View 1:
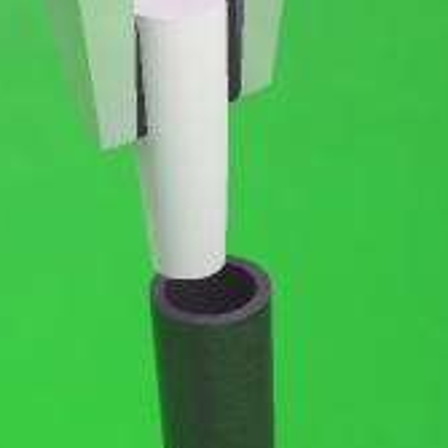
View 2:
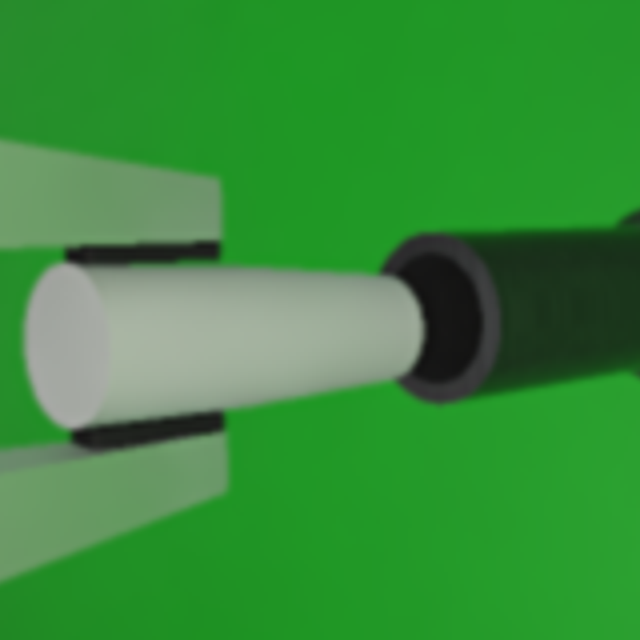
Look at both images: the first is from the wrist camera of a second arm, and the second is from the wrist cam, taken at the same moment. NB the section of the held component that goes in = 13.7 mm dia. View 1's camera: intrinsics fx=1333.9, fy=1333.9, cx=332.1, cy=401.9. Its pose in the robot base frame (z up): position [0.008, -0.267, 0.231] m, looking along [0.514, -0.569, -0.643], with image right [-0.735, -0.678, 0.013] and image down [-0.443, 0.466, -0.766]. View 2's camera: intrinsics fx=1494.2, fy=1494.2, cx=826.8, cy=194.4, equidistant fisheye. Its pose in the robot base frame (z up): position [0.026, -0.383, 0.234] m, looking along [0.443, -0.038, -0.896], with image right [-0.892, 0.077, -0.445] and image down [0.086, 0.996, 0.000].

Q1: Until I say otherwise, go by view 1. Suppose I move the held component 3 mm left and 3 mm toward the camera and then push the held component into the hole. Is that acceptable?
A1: Not yet. That move goes the wrong way. Tilt the held component's tail end 2° toward the camera, pivoting on its tip. Move the held component 3 mm right and 3 mm toward the camera. Then slide it straight in.
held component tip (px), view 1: [188, 259]
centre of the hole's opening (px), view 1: [210, 287]
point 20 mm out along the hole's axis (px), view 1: [204, 173]
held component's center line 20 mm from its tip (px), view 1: [181, 141]
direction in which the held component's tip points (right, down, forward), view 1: [-0.01, 0.79, 0.61]
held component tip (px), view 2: [385, 327]
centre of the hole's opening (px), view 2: [433, 318]
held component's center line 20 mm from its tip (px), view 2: [244, 336]
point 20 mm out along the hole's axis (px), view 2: [300, 331]
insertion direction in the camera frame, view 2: [0.44, 0.00, 0.90]
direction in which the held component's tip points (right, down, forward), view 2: [0.47, 0.02, 0.88]
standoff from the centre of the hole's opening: 4 mm
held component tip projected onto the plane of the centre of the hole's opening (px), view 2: [407, 325]
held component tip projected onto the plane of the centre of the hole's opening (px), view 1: [190, 279]
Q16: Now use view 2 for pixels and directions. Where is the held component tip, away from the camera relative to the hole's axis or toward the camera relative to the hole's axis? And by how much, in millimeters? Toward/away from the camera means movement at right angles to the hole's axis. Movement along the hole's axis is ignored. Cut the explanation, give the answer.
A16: away, 4 mm
